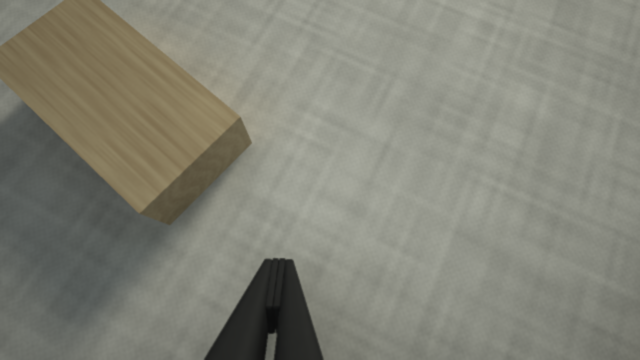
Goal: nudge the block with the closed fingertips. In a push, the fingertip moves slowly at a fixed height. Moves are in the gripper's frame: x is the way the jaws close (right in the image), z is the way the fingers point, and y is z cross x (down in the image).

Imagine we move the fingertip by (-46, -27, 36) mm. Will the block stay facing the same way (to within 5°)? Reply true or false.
true
